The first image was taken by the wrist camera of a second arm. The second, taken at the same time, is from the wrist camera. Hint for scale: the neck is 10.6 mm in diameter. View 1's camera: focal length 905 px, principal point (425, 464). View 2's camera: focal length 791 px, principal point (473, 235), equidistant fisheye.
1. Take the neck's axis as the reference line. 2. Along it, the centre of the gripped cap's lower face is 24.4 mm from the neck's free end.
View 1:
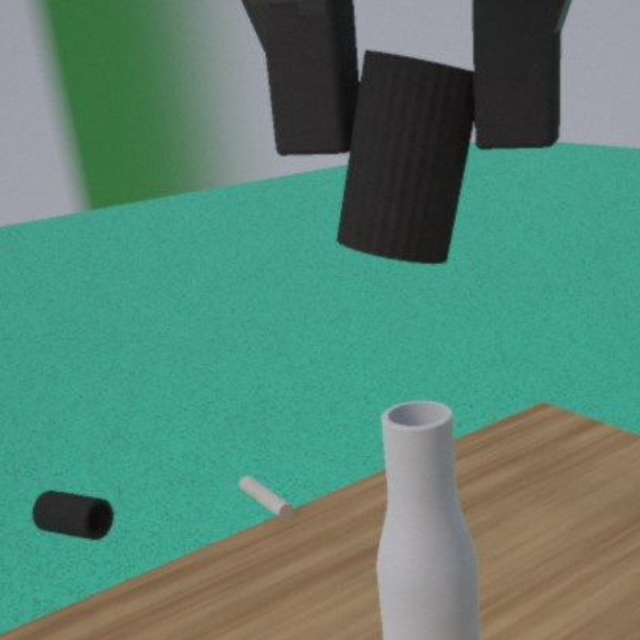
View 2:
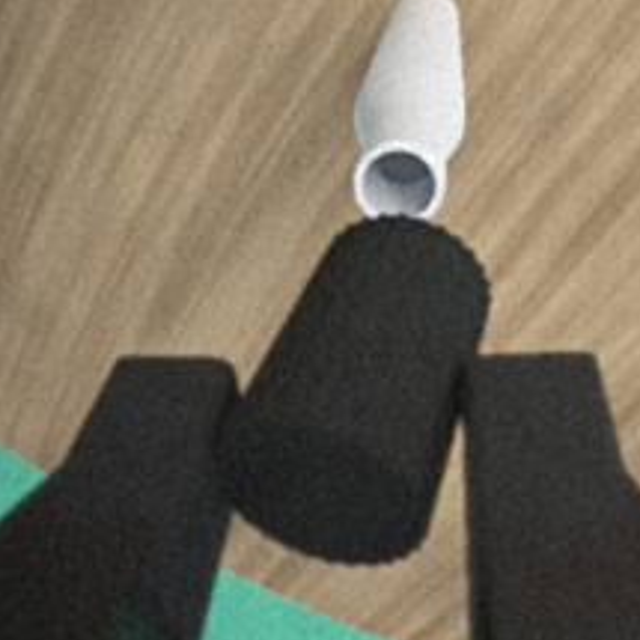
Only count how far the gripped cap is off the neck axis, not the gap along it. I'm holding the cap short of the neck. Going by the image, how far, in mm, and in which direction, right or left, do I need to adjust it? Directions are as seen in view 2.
1.9 mm, left
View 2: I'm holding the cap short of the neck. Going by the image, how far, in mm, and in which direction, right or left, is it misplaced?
1.9 mm, right
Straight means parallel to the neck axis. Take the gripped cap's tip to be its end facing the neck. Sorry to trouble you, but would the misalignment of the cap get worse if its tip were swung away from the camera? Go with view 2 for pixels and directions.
No
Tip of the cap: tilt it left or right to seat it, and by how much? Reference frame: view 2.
Left by 11°
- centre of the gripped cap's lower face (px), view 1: (392, 250)
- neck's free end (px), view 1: (417, 414)
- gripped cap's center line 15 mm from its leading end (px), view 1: (411, 136)
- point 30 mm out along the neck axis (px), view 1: (403, 208)
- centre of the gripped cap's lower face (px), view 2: (405, 287)
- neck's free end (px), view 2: (398, 185)
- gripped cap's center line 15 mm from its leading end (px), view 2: (354, 408)
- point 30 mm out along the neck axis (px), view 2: (379, 322)
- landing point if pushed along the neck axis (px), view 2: (415, 184)
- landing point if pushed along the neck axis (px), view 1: (404, 414)
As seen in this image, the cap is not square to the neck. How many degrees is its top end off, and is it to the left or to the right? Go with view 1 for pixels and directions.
14 degrees, to the right
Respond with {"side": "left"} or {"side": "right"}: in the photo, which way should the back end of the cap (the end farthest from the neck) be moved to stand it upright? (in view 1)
{"side": "left"}
